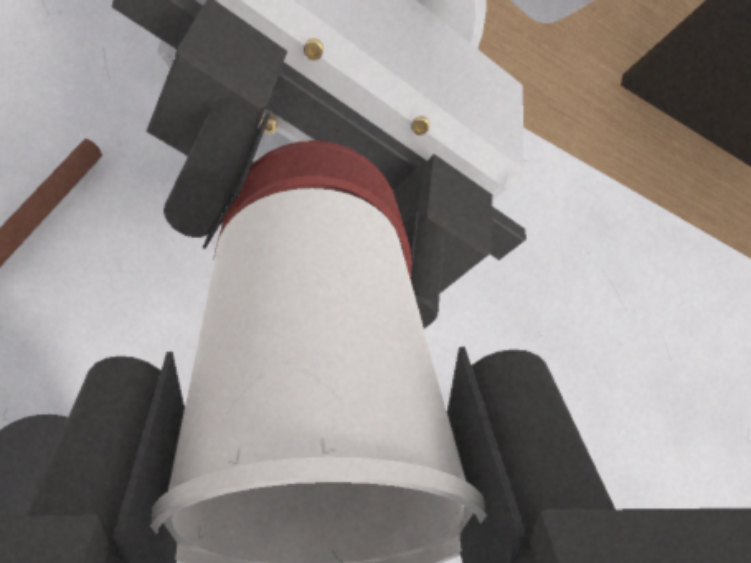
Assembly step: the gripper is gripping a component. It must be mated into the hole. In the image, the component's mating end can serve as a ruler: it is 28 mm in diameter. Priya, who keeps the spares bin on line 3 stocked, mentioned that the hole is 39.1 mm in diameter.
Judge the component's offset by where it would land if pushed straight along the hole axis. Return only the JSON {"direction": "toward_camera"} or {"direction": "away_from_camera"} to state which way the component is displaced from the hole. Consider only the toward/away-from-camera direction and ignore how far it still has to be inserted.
{"direction": "toward_camera"}

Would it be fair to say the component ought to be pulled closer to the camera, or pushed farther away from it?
pushed

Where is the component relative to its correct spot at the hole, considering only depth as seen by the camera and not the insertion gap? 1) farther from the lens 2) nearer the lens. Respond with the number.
2

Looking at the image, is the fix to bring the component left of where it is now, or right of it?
The fix is to bring it right.

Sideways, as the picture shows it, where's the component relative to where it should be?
Too far left

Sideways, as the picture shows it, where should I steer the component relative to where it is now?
Further right

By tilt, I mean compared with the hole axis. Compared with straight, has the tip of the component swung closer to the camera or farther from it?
closer

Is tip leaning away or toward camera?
toward

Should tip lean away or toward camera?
away
